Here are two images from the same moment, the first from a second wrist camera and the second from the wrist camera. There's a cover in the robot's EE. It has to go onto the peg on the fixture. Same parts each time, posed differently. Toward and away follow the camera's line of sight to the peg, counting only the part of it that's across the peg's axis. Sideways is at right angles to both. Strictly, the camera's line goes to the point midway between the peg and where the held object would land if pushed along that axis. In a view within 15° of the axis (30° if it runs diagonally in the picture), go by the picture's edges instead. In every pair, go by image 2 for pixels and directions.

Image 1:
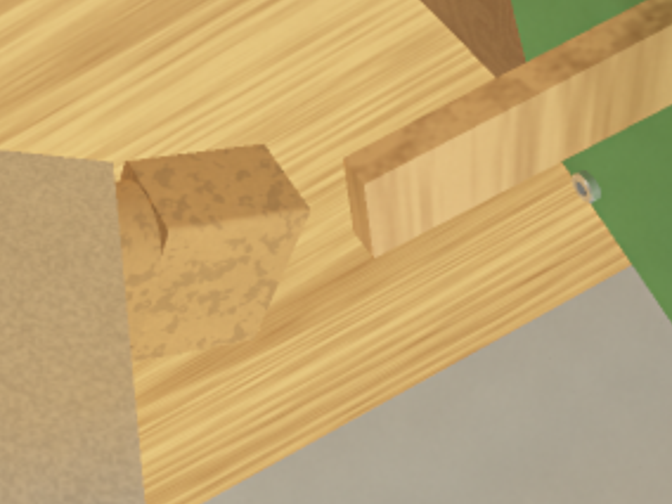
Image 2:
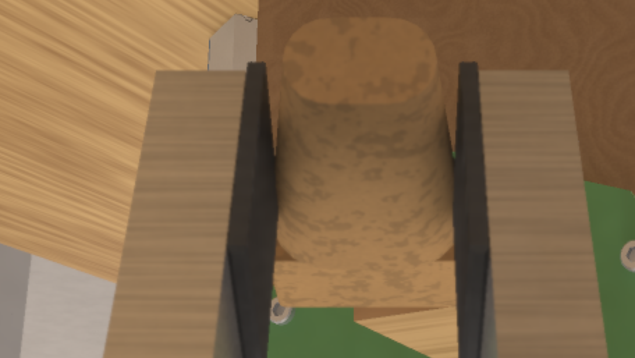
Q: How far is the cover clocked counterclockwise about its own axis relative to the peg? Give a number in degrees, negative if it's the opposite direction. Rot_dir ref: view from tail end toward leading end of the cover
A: 0

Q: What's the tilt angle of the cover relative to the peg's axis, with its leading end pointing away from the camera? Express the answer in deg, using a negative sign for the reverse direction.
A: 23

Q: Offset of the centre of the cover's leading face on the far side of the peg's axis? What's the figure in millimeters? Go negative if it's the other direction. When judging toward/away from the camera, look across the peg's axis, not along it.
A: -0.7

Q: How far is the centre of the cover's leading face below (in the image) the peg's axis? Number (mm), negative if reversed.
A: -2.0

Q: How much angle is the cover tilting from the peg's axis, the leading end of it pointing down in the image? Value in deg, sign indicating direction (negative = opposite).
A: 16

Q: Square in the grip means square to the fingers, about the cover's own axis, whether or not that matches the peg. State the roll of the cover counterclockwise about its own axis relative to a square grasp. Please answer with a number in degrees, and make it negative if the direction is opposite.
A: 0
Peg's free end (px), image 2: (403, 296)
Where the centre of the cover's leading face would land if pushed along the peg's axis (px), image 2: (414, 287)
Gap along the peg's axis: 13.5 mm

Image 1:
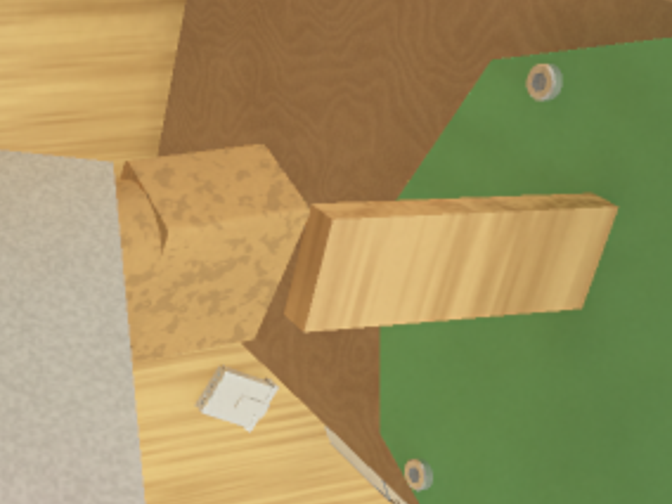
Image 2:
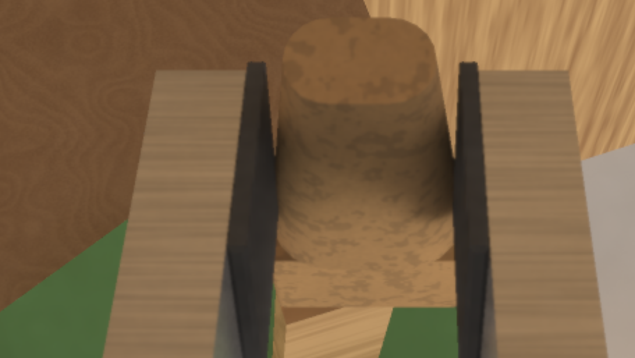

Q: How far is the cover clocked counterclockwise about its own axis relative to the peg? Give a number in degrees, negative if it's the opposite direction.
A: -19

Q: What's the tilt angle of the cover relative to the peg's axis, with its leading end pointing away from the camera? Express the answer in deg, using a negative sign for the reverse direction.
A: 3

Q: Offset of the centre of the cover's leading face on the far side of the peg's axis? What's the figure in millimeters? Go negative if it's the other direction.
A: 1.9

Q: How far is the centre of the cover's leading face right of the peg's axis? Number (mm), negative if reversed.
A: 3.6

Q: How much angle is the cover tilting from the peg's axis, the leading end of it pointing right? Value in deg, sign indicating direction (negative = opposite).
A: 5

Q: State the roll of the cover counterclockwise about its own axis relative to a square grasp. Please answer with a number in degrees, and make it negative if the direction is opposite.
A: 0
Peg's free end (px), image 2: (337, 291)
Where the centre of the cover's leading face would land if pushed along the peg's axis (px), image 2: (364, 284)
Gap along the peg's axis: 8.7 mm
